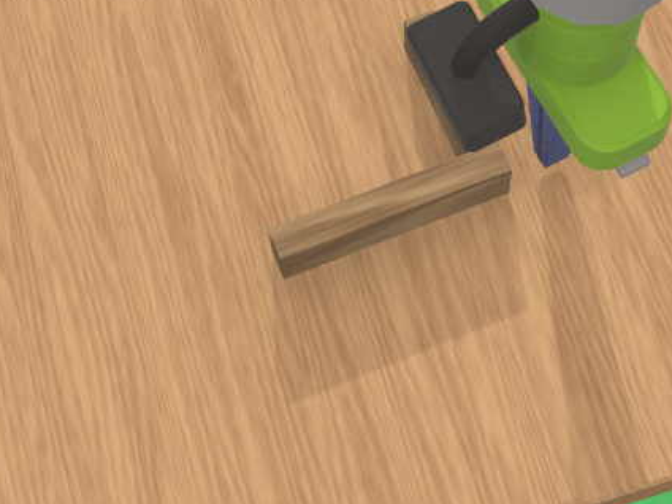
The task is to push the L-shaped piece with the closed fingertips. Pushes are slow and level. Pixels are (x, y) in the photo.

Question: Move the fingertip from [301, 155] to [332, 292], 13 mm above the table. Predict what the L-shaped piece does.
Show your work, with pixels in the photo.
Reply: In the photo, it goes mostly down.
The center of mass is at [415, 162].
The push's line passes left of the center of mass.
Pushing down, left of the center of mass, turns it counterclockwise.
Answer: It slides, and turns counterclockwise by about 25° (seen from above).
